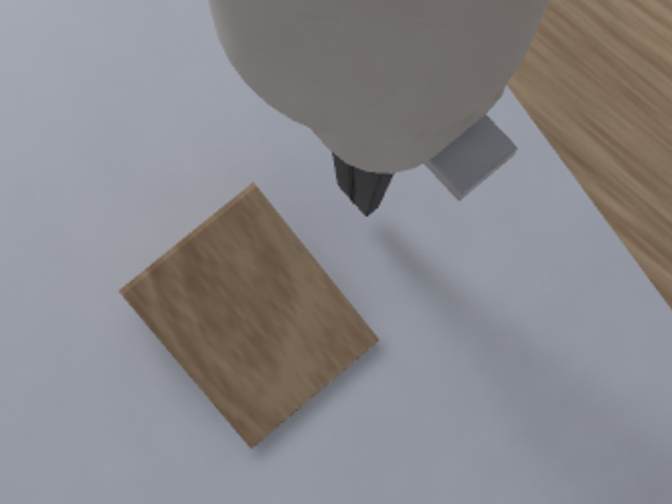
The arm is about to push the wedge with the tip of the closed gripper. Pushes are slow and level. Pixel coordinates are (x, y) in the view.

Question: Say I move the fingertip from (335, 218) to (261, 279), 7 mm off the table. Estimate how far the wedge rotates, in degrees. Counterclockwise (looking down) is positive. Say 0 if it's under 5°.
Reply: 0
